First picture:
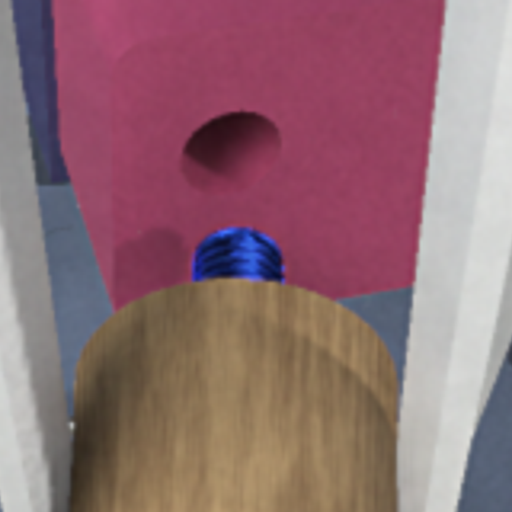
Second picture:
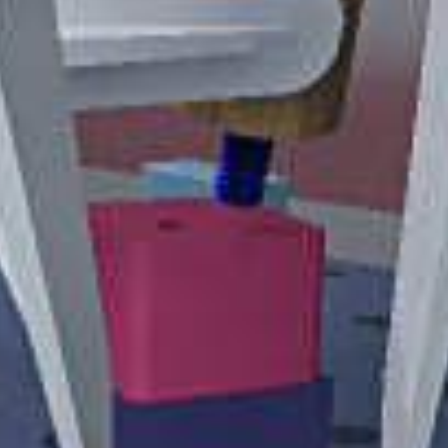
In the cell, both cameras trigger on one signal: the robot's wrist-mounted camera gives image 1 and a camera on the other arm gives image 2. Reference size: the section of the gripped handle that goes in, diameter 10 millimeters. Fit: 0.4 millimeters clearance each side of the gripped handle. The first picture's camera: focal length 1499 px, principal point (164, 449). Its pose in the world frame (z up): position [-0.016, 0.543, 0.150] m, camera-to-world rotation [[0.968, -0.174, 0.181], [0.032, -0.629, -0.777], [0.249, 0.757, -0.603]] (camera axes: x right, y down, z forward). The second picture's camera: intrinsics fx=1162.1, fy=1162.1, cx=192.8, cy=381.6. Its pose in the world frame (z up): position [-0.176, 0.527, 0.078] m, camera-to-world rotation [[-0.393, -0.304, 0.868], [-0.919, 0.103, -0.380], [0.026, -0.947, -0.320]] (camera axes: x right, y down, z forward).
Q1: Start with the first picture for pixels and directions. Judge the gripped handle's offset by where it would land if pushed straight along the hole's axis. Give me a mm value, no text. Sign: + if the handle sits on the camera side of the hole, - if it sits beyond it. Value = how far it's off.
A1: -9.8
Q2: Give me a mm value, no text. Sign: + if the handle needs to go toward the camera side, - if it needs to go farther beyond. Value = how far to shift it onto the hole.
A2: 9.8
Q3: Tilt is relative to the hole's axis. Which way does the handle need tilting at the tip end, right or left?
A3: Left
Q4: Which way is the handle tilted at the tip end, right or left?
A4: Right
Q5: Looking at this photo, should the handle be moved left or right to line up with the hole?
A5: It should be moved right.
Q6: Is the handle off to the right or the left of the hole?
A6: It's off to the left.
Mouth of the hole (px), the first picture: (230, 154)
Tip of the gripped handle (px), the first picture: (238, 258)
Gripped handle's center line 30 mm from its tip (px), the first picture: (233, 482)
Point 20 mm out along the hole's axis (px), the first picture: (288, 287)
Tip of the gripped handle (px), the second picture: (237, 198)
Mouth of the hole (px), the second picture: (186, 225)
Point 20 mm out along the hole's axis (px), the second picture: (189, 117)
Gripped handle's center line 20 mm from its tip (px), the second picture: (256, 98)
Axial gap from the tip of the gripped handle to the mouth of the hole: 4.7 mm
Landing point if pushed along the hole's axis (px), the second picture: (236, 222)
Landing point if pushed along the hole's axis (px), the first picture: (226, 228)
